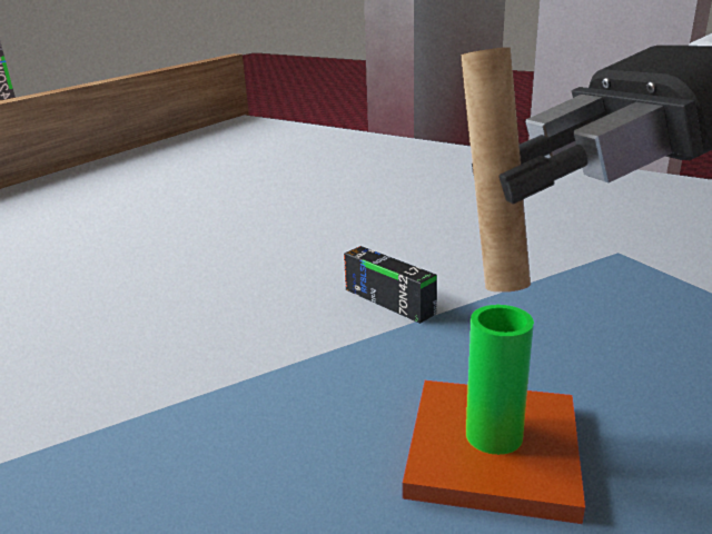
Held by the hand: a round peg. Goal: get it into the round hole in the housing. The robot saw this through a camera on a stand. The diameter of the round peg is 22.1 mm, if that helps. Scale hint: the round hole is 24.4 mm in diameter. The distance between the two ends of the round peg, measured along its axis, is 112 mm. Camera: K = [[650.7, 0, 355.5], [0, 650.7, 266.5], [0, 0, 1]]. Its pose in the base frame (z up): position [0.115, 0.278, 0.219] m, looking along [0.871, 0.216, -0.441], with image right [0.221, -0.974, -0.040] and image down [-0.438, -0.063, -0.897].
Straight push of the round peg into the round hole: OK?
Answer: No. Tilt the round peg's top 9° right and 12° to the near side, pivoting on its tip. Move the round peg 1.7 mm left. Then guide it straight in.
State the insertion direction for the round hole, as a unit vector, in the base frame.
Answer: [0.00, 0.00, -1.00]
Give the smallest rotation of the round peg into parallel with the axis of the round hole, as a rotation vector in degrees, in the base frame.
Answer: [9, -12, 0]
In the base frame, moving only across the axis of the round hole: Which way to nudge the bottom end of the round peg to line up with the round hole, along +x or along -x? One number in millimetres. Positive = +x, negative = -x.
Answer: 0.0
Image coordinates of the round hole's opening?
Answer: (502, 319)
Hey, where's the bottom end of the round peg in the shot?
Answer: (507, 285)
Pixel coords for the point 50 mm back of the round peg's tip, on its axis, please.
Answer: (498, 185)
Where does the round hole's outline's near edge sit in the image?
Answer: (501, 332)
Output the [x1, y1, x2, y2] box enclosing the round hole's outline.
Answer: [477, 307, 526, 332]
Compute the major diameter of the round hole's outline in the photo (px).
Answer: 49 px
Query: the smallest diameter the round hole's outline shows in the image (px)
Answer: 24 px
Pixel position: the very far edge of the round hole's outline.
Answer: (502, 307)
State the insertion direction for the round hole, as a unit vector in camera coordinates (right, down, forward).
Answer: [0.04, 0.90, 0.44]
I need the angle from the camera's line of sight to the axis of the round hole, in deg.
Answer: 59°
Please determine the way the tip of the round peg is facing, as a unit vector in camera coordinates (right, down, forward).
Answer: [0.14, 0.97, 0.22]
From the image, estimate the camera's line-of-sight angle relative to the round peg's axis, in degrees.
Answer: 74°
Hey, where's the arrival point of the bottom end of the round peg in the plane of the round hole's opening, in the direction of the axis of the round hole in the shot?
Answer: (505, 319)
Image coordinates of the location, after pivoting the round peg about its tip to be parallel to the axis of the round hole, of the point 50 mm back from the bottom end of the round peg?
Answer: (514, 189)
